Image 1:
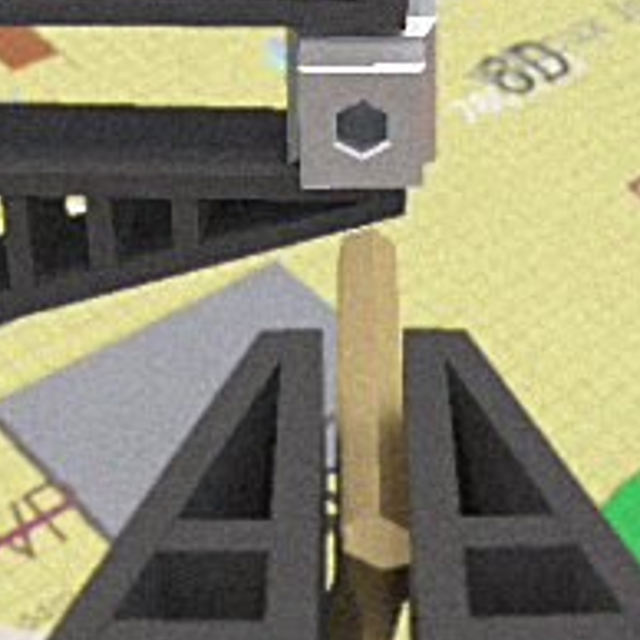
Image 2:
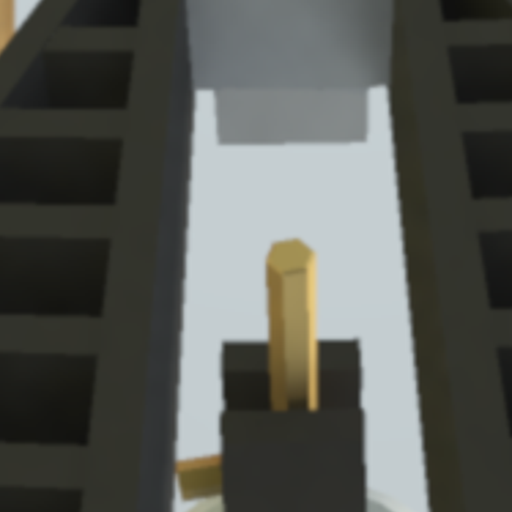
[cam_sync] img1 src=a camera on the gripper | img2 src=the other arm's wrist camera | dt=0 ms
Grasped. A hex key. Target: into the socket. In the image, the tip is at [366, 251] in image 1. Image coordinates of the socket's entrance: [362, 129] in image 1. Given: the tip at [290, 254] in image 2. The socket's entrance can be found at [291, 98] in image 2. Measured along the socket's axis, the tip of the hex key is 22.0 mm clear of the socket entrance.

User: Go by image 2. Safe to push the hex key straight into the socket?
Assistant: No. Roll the hex key 12° counterclockwise, as seen from its back end. Then slide it straight in.
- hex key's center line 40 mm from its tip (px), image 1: [372, 573]
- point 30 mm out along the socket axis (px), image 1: [364, 297]
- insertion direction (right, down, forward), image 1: [-0.04, -0.45, 0.89]
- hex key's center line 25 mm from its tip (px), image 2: [294, 393]
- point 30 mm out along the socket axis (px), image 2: [295, 305]
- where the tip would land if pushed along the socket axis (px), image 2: [286, 97]
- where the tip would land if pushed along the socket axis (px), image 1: [364, 133]
